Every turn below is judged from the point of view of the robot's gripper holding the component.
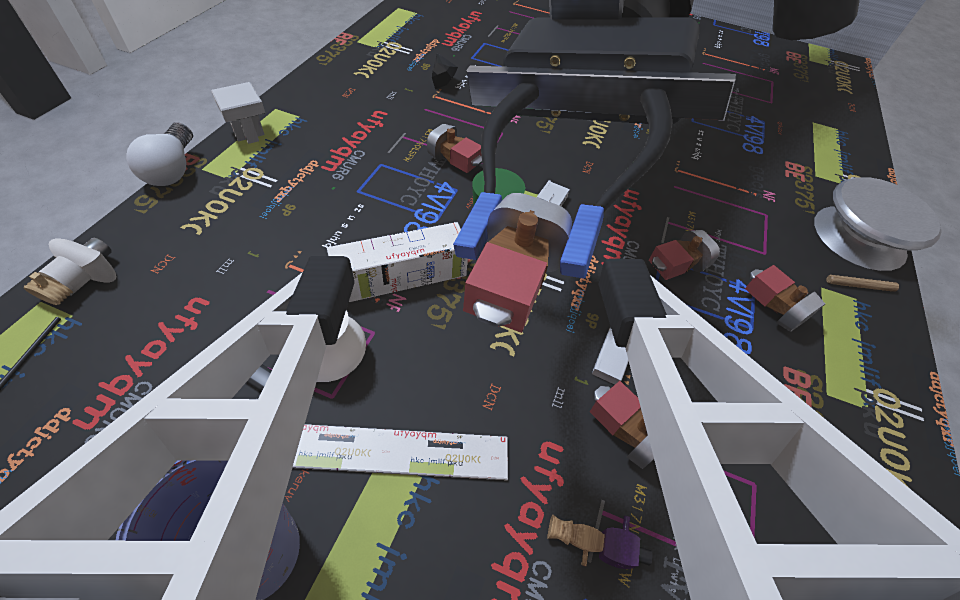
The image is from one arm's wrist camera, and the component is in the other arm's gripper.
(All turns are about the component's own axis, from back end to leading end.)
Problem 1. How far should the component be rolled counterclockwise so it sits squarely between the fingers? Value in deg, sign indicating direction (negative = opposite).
-13

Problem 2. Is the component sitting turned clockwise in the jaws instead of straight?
No
